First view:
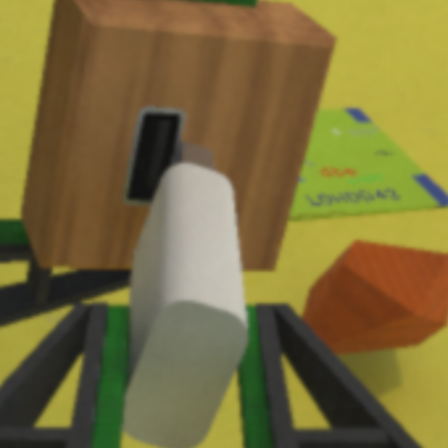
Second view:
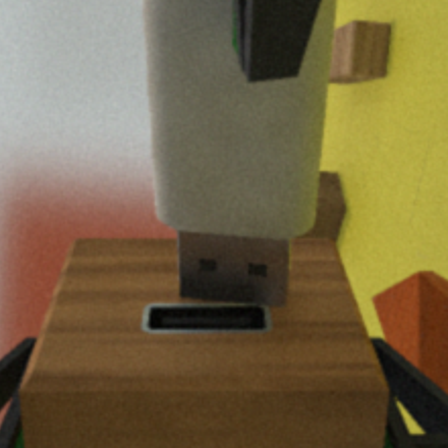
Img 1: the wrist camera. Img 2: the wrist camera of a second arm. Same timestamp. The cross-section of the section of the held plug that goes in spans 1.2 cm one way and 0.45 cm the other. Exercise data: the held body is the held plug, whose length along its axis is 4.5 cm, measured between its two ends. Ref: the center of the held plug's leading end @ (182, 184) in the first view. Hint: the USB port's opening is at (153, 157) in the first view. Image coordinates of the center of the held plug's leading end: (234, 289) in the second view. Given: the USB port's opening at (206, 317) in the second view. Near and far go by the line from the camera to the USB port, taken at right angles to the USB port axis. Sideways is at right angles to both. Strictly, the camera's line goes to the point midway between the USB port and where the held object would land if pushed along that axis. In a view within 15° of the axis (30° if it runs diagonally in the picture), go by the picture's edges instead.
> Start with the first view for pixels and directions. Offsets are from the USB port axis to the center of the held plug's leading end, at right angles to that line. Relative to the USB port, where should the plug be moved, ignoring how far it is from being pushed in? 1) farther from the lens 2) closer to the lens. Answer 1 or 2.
2
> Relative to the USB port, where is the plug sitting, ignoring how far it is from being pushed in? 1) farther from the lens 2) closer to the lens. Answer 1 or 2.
1
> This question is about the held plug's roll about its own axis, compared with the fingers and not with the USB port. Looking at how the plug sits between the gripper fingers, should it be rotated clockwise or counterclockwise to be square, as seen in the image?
Counterclockwise
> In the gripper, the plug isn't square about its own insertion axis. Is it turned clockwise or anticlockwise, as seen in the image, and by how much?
clockwise, 20°
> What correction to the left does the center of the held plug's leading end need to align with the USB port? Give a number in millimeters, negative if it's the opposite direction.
1
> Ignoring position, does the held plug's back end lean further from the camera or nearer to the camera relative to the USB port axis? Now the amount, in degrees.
nearer, 13 degrees
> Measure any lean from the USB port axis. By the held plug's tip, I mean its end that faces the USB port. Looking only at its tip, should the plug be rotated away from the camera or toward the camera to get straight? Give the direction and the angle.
Toward the camera, 13°
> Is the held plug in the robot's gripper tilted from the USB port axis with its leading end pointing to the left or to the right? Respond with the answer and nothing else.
right
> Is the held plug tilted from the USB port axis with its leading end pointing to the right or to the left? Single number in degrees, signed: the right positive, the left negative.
13
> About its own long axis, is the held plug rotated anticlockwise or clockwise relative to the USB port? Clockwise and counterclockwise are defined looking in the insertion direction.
clockwise
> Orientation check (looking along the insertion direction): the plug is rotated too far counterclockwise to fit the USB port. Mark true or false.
False
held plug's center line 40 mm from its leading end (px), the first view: (182, 351)
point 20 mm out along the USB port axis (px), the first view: (203, 232)
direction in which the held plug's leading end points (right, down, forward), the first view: [0.02, -0.38, 0.92]
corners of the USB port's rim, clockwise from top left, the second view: (149, 306), (263, 306), (266, 330), (147, 330)
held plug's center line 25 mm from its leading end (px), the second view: (238, 102)
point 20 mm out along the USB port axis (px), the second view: (207, 142)
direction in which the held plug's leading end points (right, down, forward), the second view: [0.01, 0.75, 0.66]
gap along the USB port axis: 1 mm
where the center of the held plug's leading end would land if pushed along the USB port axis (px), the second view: (234, 299)
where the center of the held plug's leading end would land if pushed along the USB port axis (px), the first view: (179, 180)
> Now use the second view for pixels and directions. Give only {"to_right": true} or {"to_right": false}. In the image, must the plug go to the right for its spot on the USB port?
{"to_right": false}
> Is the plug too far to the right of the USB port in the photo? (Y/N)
Y
